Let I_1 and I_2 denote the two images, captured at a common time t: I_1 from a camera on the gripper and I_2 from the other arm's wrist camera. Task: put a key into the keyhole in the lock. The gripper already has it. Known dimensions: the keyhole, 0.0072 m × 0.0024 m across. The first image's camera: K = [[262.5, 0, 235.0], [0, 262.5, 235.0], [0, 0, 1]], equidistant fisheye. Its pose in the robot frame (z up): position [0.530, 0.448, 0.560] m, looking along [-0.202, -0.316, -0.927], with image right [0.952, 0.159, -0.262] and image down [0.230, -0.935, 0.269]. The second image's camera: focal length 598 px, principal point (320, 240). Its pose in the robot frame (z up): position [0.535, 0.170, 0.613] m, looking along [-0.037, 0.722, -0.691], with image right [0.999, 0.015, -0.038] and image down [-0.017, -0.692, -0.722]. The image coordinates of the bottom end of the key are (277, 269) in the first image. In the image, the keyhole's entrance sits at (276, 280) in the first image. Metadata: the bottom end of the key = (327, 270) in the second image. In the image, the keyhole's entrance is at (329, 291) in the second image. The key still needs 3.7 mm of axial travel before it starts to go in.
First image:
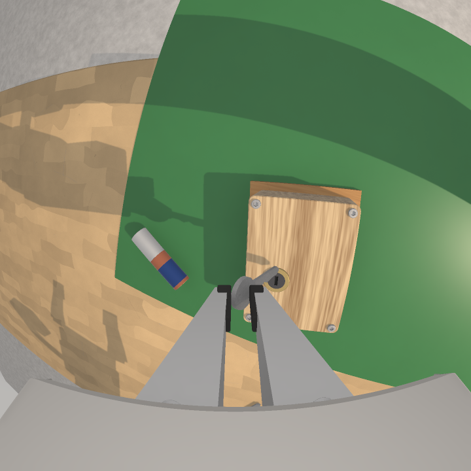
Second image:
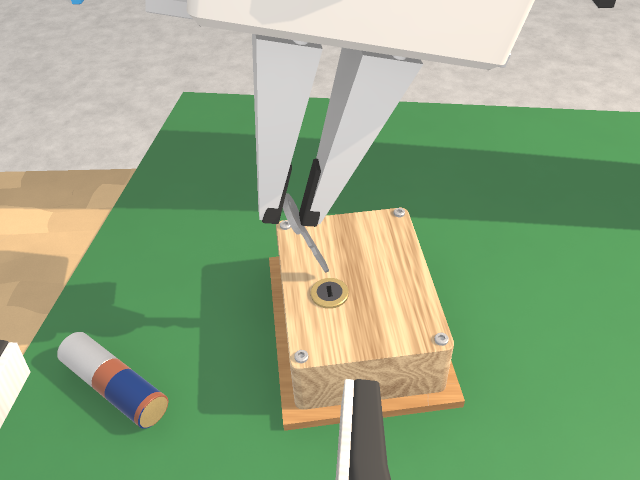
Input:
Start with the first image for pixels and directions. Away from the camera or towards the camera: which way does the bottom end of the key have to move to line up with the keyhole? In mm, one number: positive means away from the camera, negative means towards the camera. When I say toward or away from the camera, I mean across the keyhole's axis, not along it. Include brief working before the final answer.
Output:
The first image: tip at (277, 269), keyhole at (276, 280)
The second image: tip at (327, 270), keyhole at (329, 291)
Let g be the gap along the axis, d the offset away from the first image's camera, and s the offset to the right in the first image
s ≈ -1.5 mm
In the first image it looks -7.7 mm out along the axis: 0.44 g + 0.9 d + 0.01 s = -7.7
In the second image it looks 10.3 mm out along the axis: 0.66 g - 0.75 d - 0.05 s = 10.3
Solving: g = 3.7 mm, d = -10.4 mm
So: +10.4

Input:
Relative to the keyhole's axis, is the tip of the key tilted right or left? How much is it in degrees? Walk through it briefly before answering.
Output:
Tip at (277, 269)
50 mm back along its center line: (234, 298)
If it were straight, that would be at (265, 307)
The difference has a component of 32.8 px left
At about 1.92 px/mm, that's 32.8 / 1.92 = 17.1 mm
Its tail end leans asin(17.1 / 50) = 20° that way, so its tip points right
So: right, 20 deg
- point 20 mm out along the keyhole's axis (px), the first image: (272, 294)
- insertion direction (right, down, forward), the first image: [0.26, -0.27, 0.93]
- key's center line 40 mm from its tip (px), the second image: (294, 217)
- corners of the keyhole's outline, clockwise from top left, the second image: (326, 286), (331, 285), (332, 296), (328, 297)
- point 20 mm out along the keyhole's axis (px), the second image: (328, 263)
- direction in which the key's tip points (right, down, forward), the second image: [0.38, 0.64, 0.66]
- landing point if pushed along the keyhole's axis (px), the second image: (327, 275)
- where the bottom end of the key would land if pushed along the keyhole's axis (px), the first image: (277, 267)

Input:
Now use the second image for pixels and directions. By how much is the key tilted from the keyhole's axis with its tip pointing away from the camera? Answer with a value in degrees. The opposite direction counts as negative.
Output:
+2

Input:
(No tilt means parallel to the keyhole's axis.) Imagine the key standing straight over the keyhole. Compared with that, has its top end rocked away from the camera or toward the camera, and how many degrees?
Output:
Toward the camera, 2 degrees.
